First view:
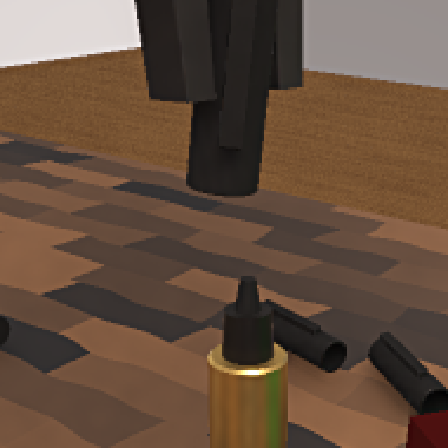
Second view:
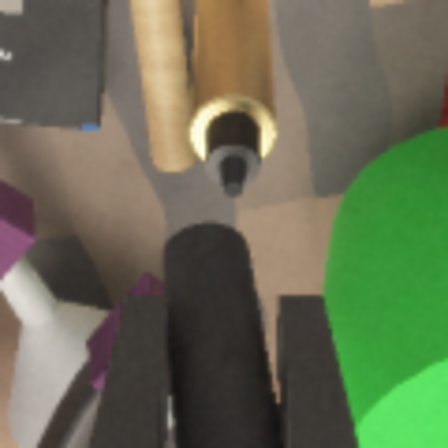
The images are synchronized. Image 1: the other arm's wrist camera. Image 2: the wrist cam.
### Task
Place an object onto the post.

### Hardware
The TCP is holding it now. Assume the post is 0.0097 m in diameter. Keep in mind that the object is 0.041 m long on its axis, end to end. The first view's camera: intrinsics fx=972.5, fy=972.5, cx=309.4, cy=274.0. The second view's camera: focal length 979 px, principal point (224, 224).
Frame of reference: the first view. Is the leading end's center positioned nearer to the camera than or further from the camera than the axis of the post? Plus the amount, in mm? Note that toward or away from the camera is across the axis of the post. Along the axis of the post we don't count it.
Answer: nearer, 0.9 mm
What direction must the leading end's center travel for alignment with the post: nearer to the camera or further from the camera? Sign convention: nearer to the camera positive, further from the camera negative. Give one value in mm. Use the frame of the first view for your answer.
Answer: -0.9
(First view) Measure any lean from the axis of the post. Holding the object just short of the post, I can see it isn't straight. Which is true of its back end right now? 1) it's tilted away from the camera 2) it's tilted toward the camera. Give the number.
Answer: 1
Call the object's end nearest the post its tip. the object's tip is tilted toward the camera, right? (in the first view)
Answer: yes
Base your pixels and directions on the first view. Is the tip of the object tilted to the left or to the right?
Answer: The tip is tilted to the left.
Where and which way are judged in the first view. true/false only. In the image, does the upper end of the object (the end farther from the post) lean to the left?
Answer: false
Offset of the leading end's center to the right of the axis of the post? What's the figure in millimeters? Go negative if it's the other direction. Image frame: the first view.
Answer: -4.4
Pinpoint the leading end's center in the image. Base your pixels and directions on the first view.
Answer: (222, 187)
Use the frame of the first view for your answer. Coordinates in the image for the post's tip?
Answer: (247, 278)
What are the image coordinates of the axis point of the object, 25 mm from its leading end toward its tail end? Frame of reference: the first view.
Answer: (236, 38)
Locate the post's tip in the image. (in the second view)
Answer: (233, 190)
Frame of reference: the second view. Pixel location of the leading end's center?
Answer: (205, 253)
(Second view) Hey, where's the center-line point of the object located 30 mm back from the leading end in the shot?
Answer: (228, 429)
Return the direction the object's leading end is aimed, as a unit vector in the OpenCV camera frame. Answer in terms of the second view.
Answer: [-0.10, -0.66, 0.74]
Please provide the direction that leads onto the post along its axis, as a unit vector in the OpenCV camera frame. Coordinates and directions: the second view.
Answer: [0.00, -0.64, 0.77]
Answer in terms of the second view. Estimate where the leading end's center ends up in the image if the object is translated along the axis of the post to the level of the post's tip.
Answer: (207, 179)
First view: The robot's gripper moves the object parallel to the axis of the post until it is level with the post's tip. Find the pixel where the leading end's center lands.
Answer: (223, 280)
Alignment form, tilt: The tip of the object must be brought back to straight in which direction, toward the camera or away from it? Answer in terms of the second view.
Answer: The tip must be brought back 1.9° away from the camera.
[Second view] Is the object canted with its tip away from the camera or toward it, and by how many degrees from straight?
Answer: Tip toward the camera, 1.9°
